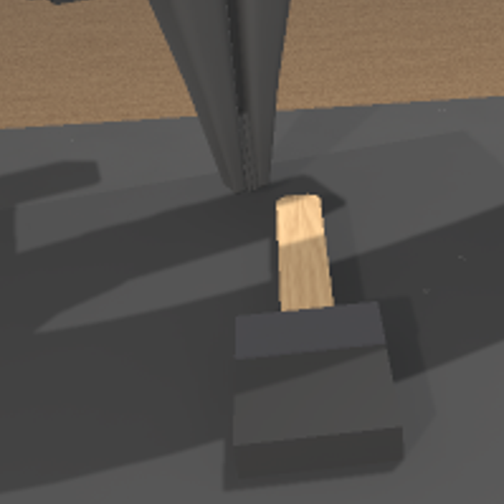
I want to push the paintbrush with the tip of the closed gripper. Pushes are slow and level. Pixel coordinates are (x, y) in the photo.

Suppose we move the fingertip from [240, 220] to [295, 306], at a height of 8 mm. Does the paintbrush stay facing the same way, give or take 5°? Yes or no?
No
